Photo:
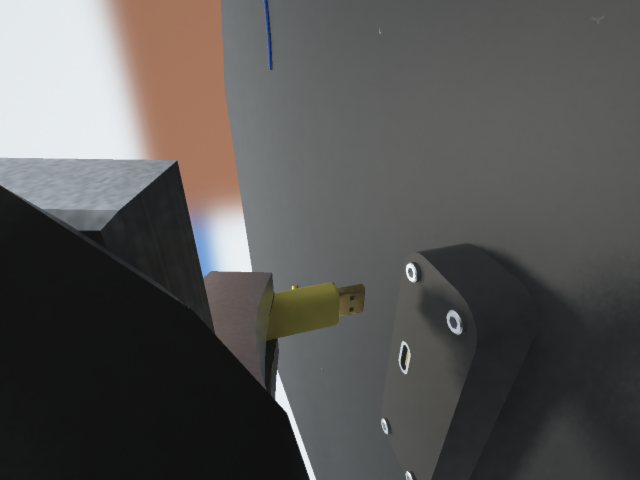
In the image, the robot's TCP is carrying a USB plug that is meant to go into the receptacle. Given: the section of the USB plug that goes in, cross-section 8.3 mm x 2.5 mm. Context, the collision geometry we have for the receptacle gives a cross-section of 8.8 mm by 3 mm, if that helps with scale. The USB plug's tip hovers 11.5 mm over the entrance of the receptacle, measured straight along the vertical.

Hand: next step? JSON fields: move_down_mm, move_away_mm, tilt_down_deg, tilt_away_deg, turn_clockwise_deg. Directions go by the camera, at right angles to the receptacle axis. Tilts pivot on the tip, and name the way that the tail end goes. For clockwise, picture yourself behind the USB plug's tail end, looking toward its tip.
{"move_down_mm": 16.7, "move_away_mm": 11.9, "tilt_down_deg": 0, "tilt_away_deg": 0, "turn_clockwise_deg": 0}
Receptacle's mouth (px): (404, 357)
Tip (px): (362, 297)
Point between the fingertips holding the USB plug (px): (248, 312)
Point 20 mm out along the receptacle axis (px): (334, 376)
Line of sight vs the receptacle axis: 67 degrees
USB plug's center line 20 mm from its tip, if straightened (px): (281, 314)
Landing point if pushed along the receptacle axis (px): (404, 289)
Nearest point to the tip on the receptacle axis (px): (365, 368)
